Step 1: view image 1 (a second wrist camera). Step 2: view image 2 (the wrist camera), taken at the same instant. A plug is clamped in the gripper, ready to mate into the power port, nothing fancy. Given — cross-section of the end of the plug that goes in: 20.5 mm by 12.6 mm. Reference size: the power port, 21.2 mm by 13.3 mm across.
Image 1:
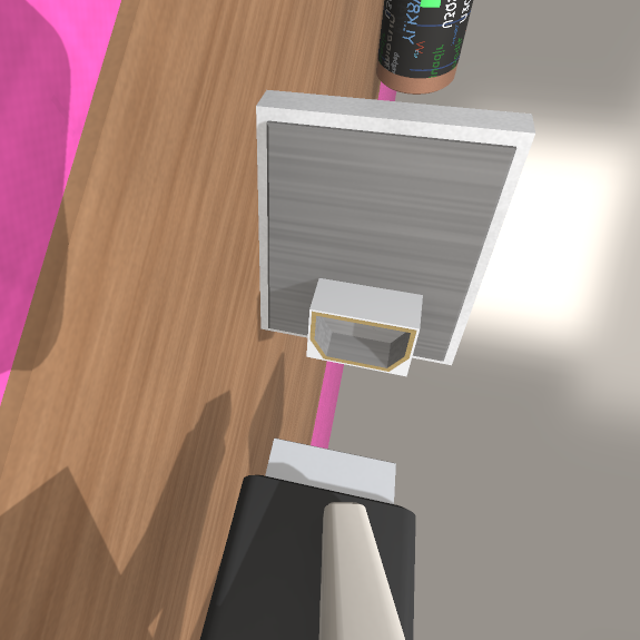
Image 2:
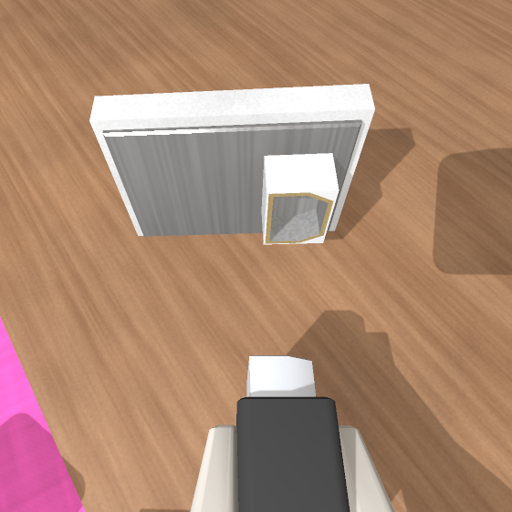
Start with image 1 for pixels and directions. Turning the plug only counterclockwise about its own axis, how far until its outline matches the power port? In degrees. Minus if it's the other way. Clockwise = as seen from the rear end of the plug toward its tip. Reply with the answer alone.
2
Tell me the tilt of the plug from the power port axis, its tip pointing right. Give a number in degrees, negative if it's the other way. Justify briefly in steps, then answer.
Tip at (330, 468)
20 mm back along its center line: (312, 586)
If it were straight, that would be at (306, 585)
The difference has a component of 6.5 px right
At about 6.82 px/mm, that's 6.5 / 6.82 = 1.0 mm
Its rear end leans asin(1.0 / 20) = 3° that way, so its tip points left
=> -3
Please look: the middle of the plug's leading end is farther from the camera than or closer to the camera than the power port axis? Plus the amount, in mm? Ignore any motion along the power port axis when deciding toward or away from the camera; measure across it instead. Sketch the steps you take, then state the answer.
Image 1: tip at (330, 468), power port at (359, 343)
Image 2: tip at (277, 370), power port at (297, 220)
Let g be the gap along the axis, d the offset away from image 1's camera, and s the offset to the right in image 1
s ≈ -0.8 mm
In image 1 it looks 22.5 mm out along the axis: 0.73 g + 0.68 d = 22.5
In image 2 it looks -7.6 mm across the axis (right is positive): 0.98 d + 0.17 s = -7.6
Solving: g = 37.9 mm, d = -7.6 mm
=> 7.6 mm closer
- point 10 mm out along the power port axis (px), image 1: (353, 376)
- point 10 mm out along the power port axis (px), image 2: (301, 254)
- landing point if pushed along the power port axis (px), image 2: (267, 222)
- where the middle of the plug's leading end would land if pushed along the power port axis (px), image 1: (360, 320)
